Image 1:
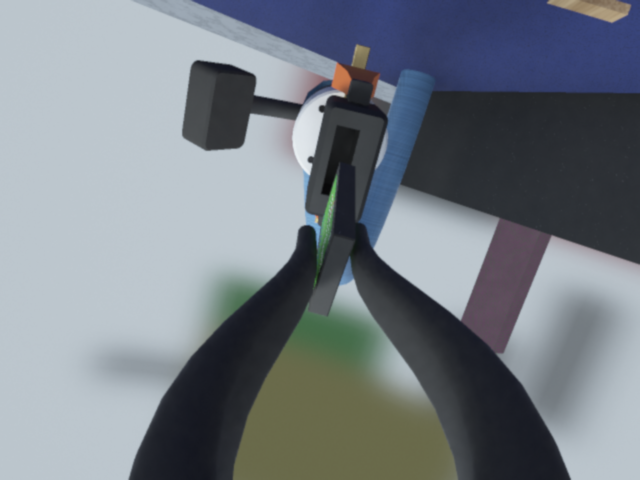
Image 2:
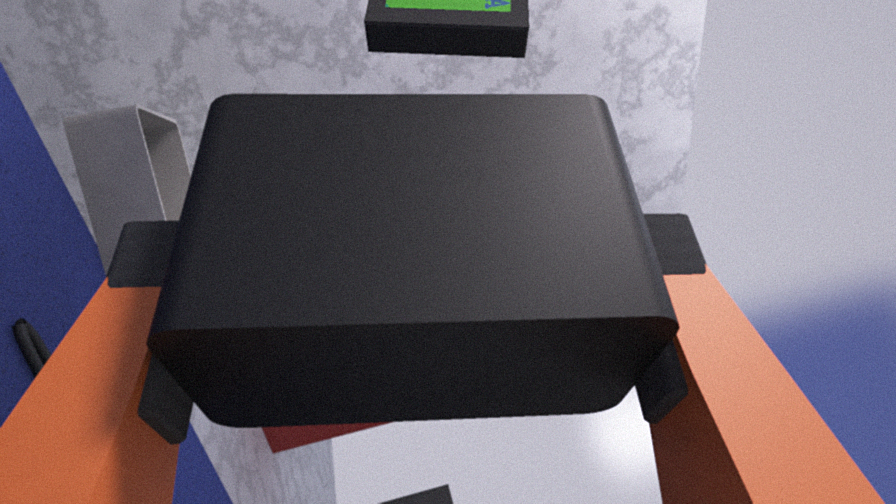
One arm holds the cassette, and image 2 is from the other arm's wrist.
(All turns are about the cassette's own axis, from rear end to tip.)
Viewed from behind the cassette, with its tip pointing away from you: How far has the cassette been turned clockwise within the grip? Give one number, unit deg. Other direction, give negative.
18
